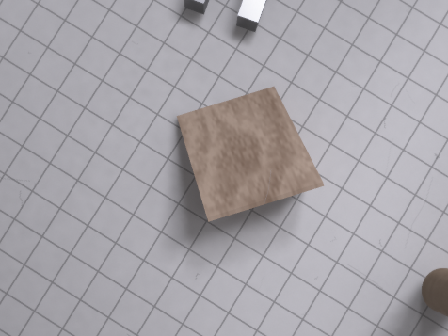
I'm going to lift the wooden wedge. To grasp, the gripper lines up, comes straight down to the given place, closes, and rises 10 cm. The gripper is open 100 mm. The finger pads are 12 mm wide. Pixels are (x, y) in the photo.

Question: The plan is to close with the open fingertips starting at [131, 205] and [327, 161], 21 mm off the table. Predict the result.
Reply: It's held firmly, and lifts cleanly.
